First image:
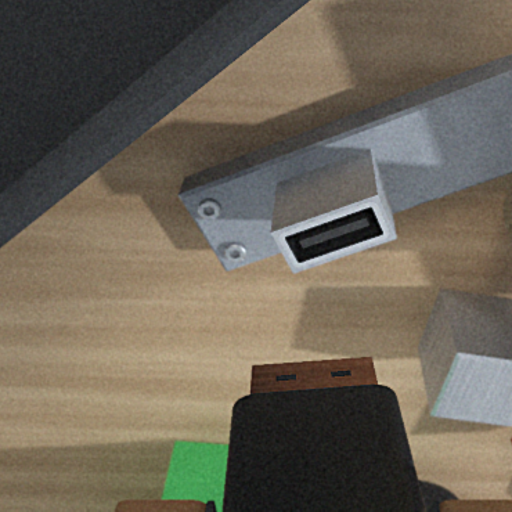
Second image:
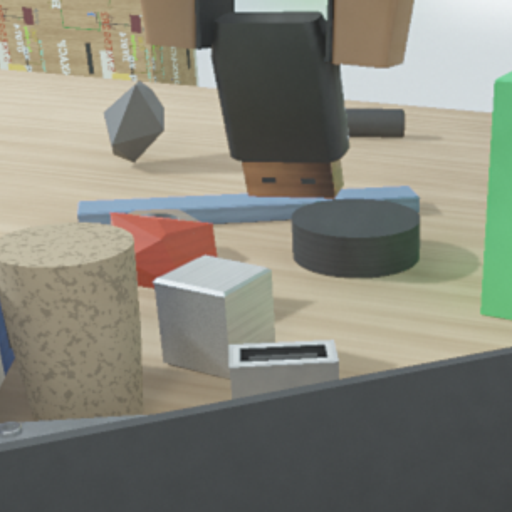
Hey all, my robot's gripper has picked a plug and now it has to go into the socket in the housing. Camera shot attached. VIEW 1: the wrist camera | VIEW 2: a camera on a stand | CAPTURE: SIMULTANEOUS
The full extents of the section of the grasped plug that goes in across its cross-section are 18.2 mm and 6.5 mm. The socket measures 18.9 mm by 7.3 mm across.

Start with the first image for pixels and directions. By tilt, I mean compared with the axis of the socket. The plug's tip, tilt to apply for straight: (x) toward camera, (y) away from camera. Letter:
x
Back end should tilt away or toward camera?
away
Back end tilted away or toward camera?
toward
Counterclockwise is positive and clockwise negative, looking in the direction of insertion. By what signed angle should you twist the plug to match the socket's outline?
+21.5°
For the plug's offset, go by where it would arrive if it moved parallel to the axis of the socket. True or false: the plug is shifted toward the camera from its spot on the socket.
False
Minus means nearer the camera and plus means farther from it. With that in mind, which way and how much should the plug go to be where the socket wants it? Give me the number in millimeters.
-1.4 mm
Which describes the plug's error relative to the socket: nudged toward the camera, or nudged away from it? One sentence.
It's nudged away from the camera.
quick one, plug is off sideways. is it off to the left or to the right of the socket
to the left
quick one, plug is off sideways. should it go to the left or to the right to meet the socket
to the right
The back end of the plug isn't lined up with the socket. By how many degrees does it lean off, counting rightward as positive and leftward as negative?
+3.6°
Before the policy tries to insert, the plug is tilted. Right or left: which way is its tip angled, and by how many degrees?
Left, 3.6 degrees
